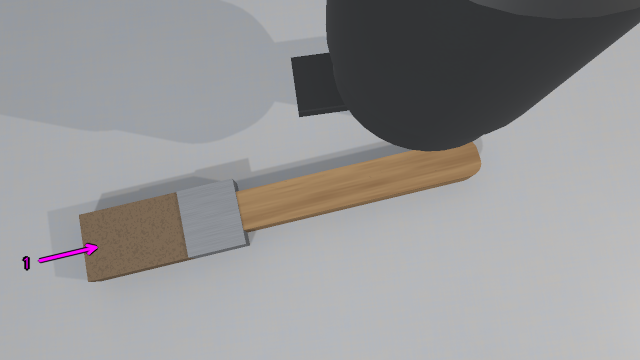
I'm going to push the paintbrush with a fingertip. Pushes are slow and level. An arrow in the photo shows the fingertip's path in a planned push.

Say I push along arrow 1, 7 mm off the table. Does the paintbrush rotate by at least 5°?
No
